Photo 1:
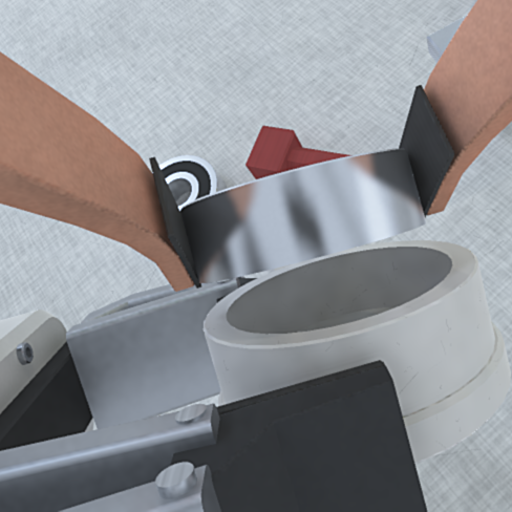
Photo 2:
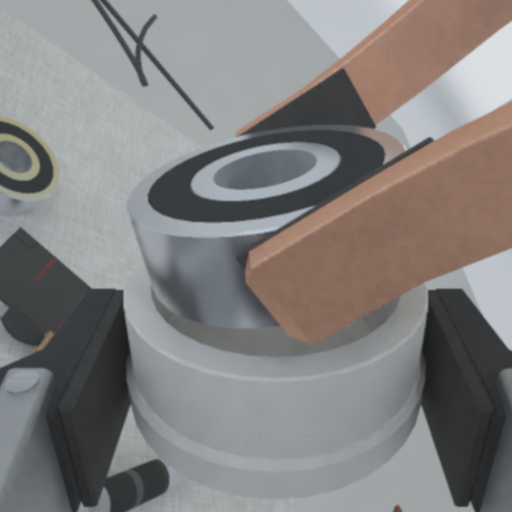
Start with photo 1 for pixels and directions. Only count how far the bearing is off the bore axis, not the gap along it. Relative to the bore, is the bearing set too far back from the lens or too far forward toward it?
Too far forward toward the lens, 1 mm.
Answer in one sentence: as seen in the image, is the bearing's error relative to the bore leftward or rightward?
Its error is leftward.
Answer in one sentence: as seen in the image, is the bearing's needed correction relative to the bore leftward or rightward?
Its needed correction is rightward.
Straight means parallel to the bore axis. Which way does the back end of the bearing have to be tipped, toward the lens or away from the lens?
Toward the lens
